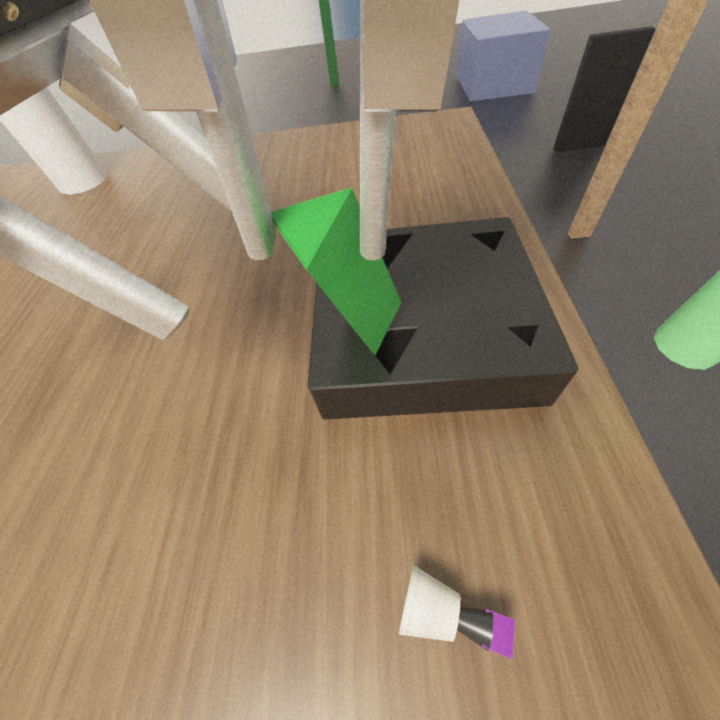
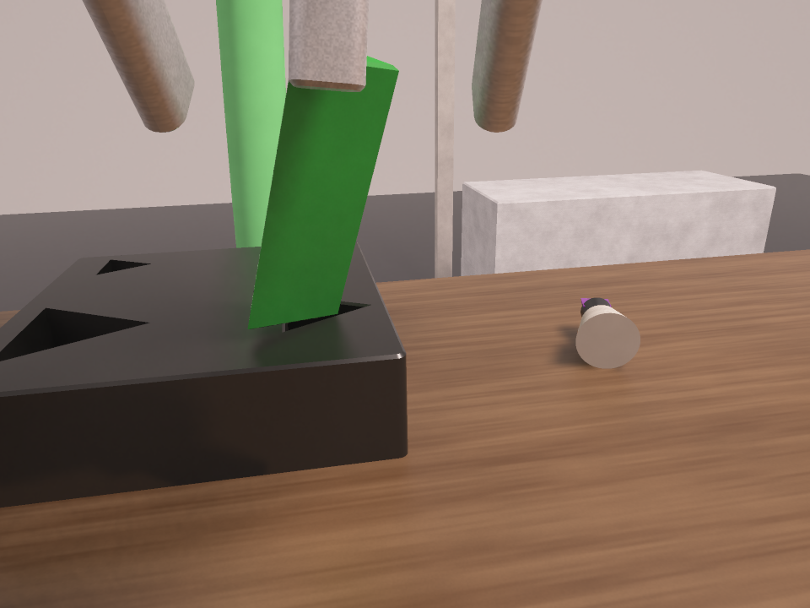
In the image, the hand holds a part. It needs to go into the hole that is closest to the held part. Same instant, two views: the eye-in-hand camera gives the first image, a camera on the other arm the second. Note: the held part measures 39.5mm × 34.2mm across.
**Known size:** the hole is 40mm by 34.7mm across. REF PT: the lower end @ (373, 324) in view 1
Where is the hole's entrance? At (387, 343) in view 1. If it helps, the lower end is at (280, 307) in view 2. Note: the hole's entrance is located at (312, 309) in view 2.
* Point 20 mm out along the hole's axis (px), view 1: (386, 322)
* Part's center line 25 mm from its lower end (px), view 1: (361, 306)
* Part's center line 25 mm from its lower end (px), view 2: (291, 253)
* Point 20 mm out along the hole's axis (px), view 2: (309, 263)
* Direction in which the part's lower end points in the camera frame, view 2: [-0.26, 0.83, 0.50]
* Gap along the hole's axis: 5 mm
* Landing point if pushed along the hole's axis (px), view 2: (282, 319)
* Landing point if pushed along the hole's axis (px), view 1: (374, 329)

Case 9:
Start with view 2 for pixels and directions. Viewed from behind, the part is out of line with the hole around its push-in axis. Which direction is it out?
Clockwise

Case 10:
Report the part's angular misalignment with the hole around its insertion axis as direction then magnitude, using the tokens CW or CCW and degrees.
CW 2

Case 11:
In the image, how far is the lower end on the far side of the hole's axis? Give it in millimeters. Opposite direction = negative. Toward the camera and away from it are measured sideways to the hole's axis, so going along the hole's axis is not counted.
-8

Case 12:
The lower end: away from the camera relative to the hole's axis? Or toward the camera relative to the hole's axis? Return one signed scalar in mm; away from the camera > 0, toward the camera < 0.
-8

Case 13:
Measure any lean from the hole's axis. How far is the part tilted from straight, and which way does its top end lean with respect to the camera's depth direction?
13 degrees, top end toward the camera

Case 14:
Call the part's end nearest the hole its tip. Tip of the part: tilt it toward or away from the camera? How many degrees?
Toward, 13°

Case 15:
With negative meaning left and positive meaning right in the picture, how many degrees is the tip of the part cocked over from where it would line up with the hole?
-14°

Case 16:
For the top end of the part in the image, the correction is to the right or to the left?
left
